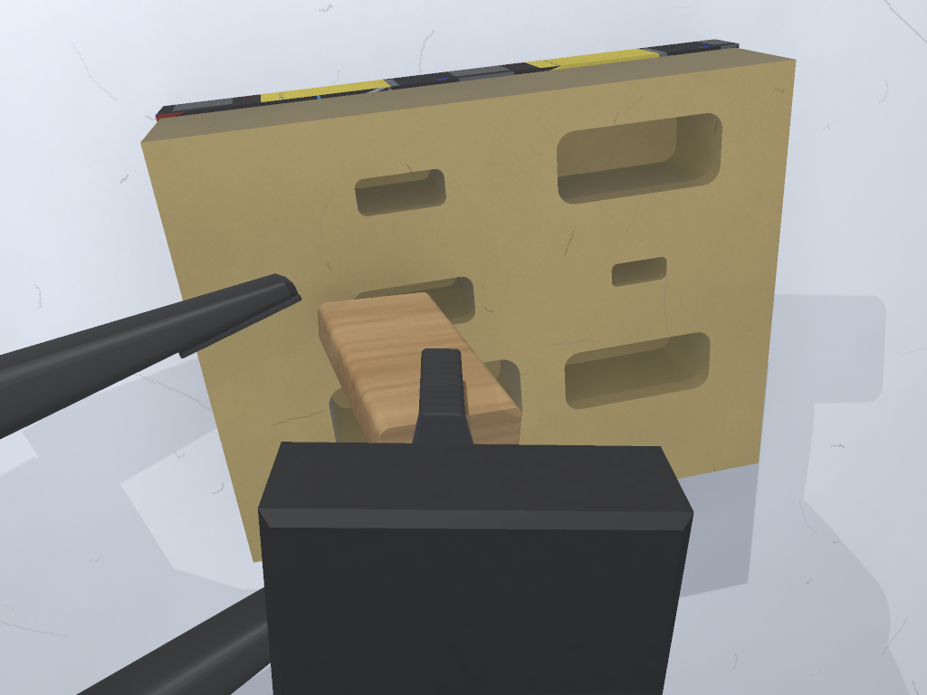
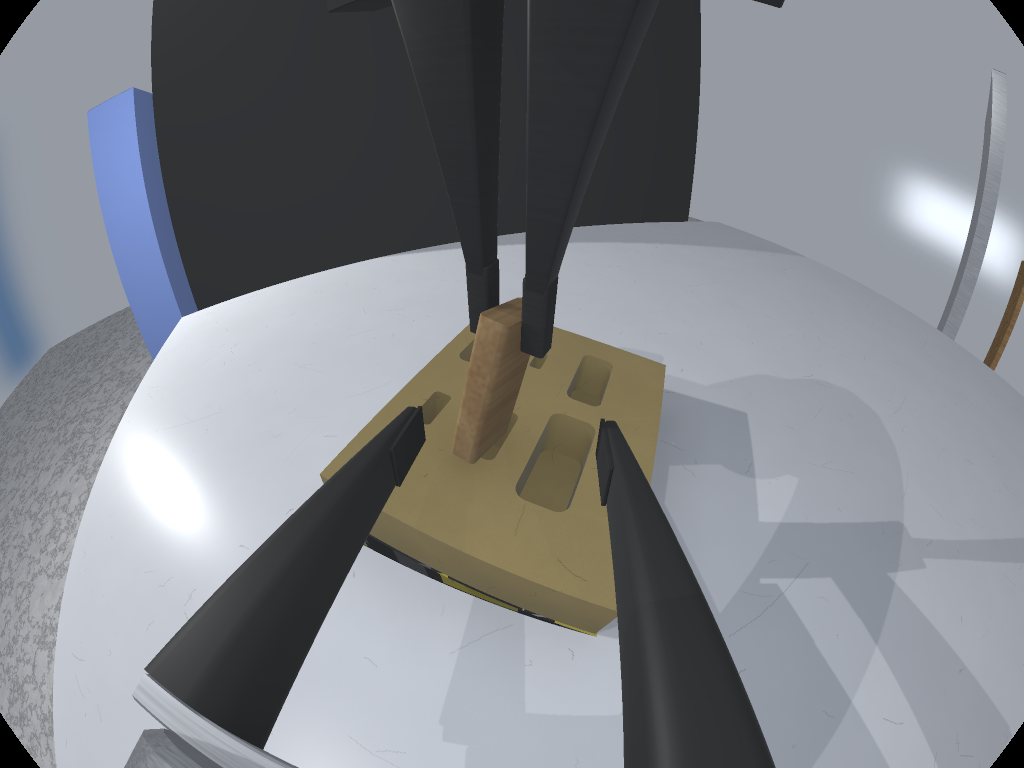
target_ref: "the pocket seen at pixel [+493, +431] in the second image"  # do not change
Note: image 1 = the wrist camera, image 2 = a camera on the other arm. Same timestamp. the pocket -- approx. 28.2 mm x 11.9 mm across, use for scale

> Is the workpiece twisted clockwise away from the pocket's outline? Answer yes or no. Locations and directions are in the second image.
Yes
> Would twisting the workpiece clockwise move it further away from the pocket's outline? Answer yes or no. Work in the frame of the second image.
Yes
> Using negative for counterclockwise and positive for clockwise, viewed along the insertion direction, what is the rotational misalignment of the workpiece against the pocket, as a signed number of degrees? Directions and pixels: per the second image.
+7°
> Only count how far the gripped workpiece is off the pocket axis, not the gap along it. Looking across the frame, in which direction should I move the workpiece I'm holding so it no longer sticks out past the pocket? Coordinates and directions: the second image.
To the right.
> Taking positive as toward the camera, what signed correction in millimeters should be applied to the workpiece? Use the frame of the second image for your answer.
-8.8 mm
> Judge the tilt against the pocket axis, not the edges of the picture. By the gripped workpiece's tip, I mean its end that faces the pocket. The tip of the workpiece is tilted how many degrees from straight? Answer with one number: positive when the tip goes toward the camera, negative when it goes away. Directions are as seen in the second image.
+7°
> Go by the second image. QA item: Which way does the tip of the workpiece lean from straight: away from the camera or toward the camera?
The tip leans 7° toward the camera.
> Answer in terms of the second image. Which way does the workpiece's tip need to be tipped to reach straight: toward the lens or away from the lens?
Away from the lens, by 7°.
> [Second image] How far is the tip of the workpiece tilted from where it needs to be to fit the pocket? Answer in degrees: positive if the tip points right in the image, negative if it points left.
-6°
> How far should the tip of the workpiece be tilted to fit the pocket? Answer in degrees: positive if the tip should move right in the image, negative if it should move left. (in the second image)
+6°
